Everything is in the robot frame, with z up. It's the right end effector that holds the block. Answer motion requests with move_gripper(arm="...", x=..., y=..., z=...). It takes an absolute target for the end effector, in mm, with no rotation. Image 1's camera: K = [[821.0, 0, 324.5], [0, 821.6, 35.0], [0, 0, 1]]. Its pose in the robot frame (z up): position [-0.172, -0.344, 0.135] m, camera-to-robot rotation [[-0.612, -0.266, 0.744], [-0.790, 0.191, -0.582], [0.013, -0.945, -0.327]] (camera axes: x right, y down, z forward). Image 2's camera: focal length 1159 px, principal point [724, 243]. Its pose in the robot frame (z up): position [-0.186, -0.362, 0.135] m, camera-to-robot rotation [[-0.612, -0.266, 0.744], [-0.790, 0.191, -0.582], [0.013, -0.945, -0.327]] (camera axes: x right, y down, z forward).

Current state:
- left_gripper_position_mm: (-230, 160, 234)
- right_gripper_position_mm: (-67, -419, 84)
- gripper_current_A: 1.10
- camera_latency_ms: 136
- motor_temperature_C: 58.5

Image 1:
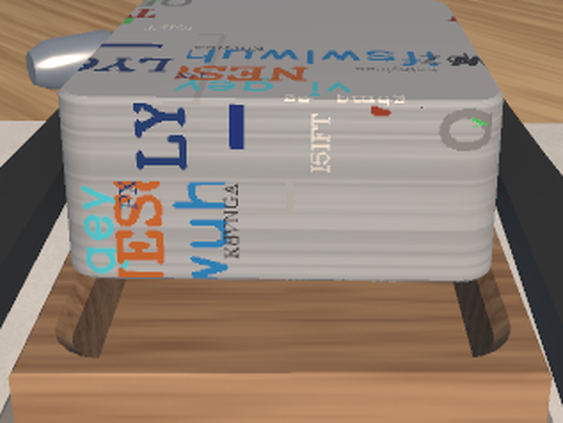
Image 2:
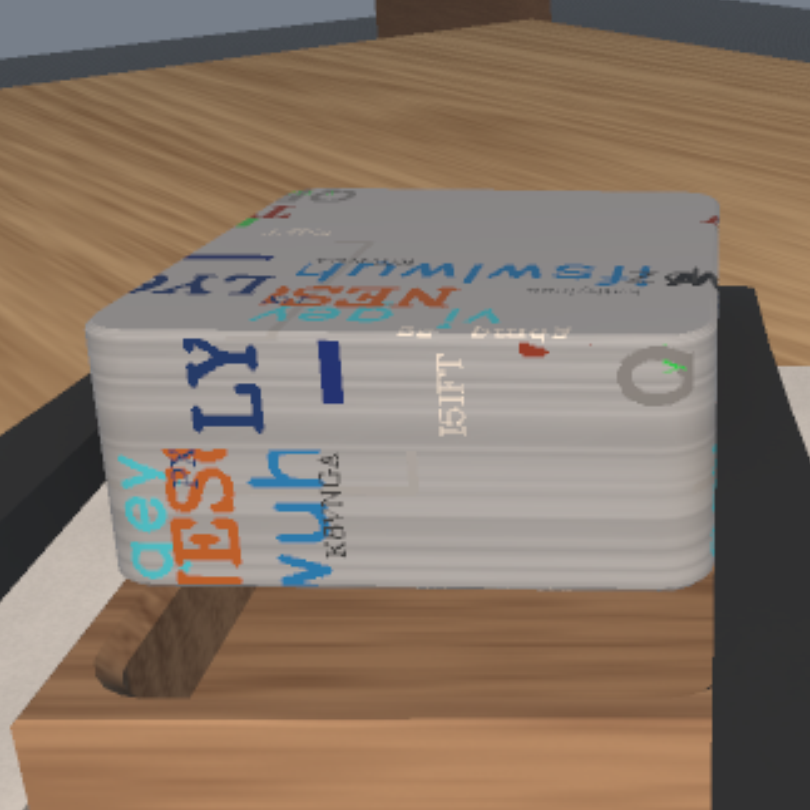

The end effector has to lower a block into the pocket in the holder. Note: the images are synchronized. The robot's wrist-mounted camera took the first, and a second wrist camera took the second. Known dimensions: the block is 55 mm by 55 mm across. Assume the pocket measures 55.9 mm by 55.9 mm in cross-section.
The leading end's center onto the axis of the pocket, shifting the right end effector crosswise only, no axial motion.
move_gripper(arm="right", x=-69, y=-418, z=84)
